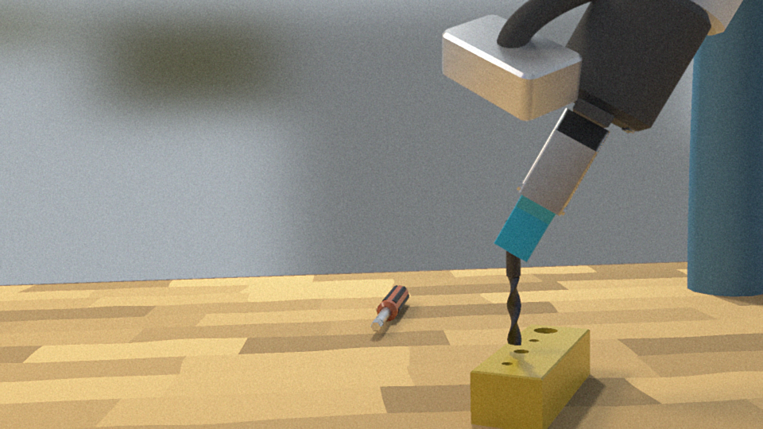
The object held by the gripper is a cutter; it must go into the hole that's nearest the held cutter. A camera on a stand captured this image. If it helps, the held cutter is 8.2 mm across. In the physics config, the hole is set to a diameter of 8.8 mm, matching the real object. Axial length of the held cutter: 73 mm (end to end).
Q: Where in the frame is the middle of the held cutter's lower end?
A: [514, 344]

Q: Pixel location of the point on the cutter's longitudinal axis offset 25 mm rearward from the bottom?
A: [513, 302]

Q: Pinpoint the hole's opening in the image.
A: [521, 351]

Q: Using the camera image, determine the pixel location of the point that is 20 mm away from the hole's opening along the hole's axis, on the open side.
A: [520, 317]

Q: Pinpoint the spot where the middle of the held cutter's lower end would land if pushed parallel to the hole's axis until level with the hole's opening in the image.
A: [514, 351]

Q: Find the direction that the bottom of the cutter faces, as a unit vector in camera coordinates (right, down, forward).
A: [0.05, 0.98, 0.20]

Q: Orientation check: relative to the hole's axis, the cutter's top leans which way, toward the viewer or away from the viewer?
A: Toward

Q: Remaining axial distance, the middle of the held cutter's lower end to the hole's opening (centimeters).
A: 0.41 cm

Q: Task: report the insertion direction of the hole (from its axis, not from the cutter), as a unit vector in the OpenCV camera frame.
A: [0.03, 1.00, 0.09]
